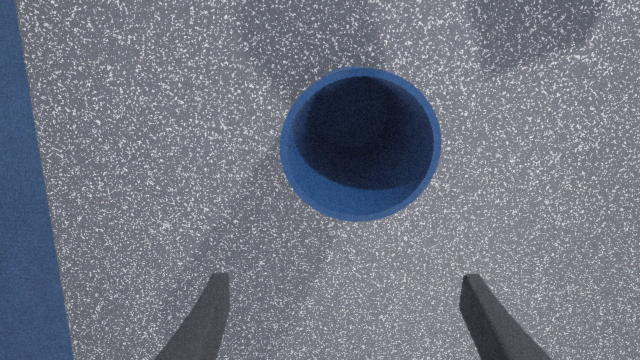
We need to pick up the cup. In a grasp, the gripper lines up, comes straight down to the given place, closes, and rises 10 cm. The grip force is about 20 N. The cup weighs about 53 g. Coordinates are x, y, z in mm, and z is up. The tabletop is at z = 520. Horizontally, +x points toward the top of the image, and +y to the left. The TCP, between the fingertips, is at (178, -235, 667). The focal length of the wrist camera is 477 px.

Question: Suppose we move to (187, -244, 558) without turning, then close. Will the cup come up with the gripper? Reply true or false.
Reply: true
